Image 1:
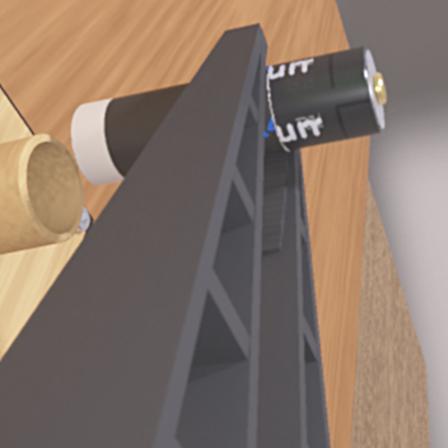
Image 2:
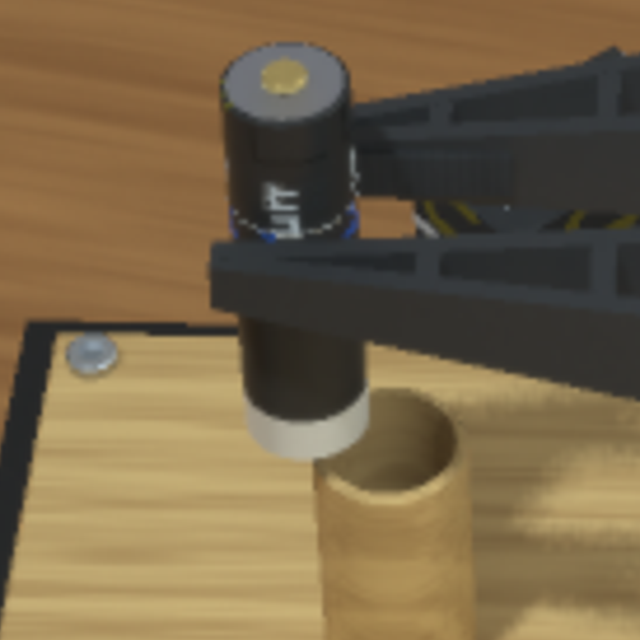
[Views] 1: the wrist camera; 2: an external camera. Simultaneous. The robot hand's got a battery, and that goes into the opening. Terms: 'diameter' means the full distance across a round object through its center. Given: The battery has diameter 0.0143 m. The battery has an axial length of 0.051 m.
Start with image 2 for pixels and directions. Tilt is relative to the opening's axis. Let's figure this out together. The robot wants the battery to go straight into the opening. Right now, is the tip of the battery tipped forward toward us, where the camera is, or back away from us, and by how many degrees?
Forward toward us, 2 degrees.

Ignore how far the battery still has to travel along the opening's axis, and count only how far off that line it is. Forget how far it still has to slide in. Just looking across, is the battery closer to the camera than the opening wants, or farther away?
farther away

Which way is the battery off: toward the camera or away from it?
Away from the camera, 1.0 mm.

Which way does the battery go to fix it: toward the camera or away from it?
Toward the camera, 1.0 mm.

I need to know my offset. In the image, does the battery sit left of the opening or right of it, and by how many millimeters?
Left of it, 9.2 mm

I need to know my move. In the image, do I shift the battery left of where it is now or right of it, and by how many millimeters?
Right of it, 9.2 mm
